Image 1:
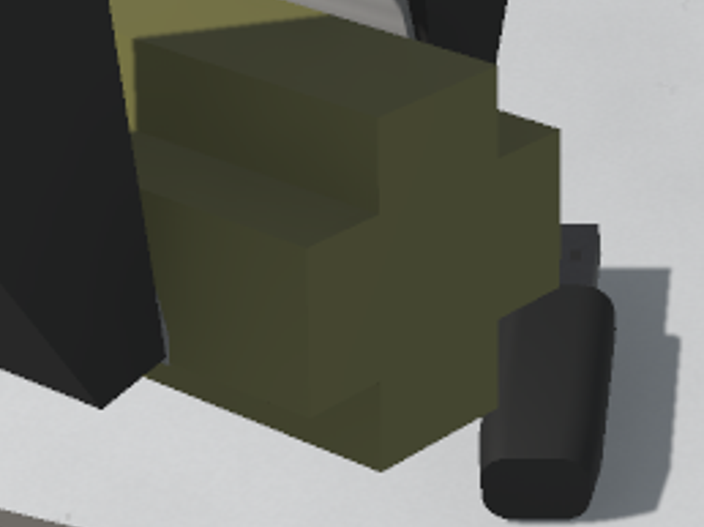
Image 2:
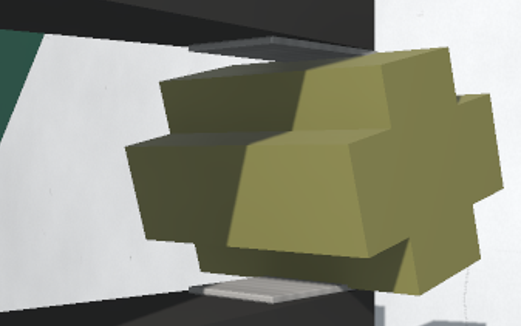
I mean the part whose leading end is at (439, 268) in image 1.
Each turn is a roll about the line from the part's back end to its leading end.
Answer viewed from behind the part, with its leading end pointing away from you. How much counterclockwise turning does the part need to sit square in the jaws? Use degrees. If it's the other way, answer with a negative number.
-14.6

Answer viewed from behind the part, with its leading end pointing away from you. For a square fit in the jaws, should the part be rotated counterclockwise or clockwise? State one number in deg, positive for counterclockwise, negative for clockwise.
-14.6
